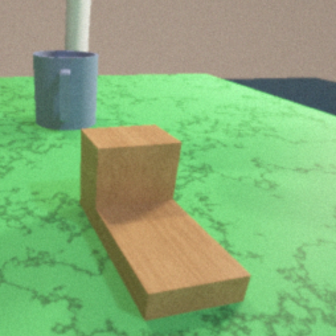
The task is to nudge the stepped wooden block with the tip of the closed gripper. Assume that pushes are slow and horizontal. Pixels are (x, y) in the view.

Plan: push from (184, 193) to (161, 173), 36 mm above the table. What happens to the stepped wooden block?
It slides, and turns counterclockwise by about 25° (seen from above).
